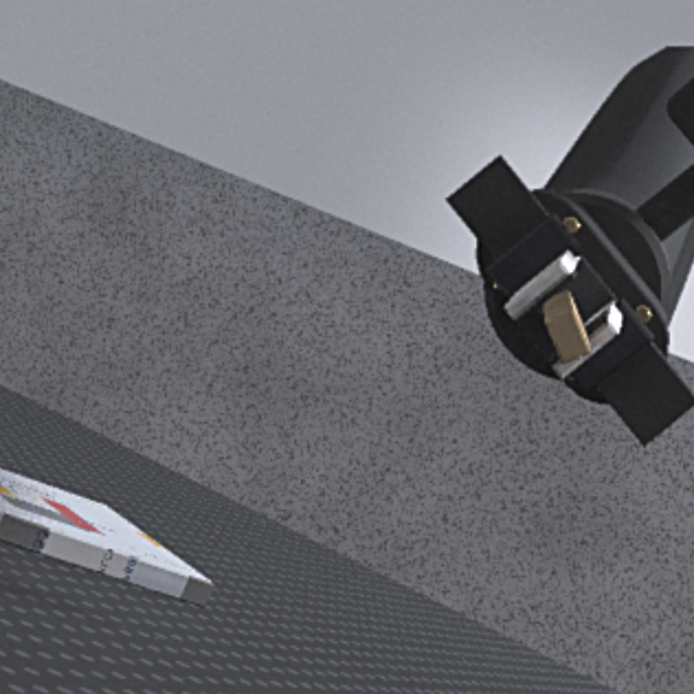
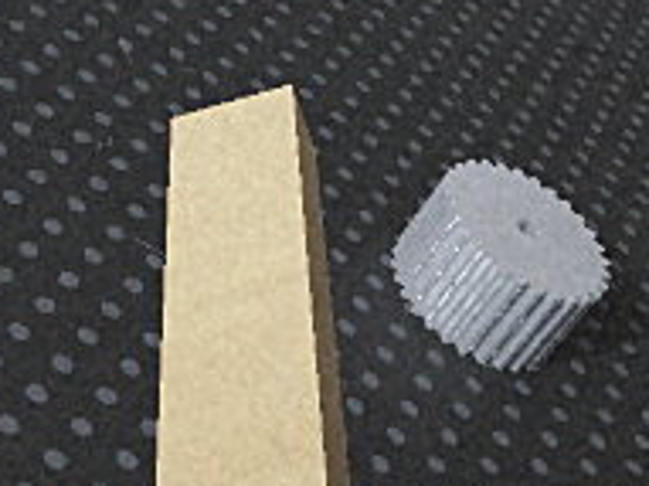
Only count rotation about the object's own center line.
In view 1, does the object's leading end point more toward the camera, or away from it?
toward
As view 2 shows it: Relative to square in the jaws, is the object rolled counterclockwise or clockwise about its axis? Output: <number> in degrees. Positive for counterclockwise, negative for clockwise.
17
